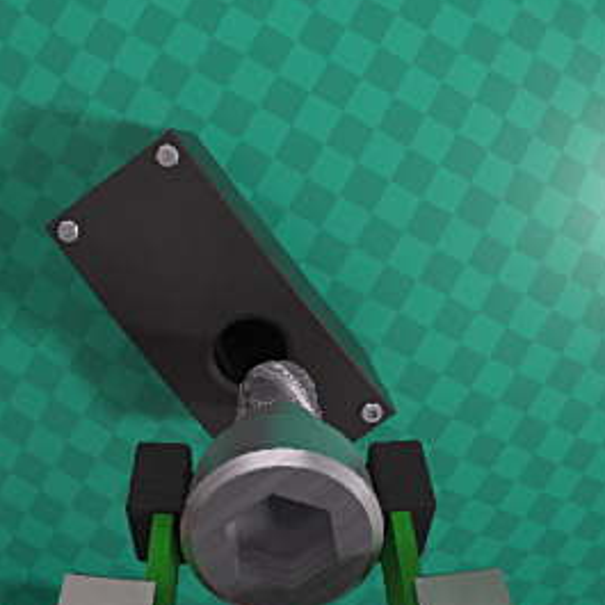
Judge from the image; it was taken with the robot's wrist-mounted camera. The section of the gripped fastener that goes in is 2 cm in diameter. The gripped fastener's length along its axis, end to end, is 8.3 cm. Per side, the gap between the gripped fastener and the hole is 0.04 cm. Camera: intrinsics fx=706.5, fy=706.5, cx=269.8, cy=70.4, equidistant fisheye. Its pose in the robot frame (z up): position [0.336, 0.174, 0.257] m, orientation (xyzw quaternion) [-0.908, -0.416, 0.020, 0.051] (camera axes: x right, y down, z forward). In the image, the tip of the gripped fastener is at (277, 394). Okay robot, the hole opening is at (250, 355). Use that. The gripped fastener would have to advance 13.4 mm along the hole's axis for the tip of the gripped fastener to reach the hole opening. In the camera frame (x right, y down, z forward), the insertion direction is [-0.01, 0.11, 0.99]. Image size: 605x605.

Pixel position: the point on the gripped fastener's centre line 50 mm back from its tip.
(279, 464)

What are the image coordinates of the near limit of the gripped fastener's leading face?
(277, 361)

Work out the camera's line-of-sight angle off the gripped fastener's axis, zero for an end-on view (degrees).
17 degrees

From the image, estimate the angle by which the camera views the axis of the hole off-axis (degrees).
17 degrees

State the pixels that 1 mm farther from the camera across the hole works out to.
3.4

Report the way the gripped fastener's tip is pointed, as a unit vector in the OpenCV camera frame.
[0.00, 0.17, 0.99]

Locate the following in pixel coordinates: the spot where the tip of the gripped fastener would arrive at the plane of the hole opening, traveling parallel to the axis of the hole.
(276, 378)

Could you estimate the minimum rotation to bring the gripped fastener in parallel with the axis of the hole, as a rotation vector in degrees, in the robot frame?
[2, 3, 0]

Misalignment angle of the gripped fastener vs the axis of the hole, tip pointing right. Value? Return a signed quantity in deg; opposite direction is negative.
0

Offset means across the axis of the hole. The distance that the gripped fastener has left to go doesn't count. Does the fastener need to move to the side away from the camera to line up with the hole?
No

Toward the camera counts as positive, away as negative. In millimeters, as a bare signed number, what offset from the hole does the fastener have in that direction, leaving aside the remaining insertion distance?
-6.9

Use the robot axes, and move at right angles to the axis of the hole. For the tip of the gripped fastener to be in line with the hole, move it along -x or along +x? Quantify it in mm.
-x, 10.0 mm

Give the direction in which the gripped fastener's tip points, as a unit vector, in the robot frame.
[0.05, -0.03, -1.00]

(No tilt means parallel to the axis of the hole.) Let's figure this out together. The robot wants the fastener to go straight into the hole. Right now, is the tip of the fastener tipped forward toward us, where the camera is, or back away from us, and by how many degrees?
Back away from us, 3 degrees.

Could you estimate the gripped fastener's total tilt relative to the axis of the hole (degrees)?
3 degrees
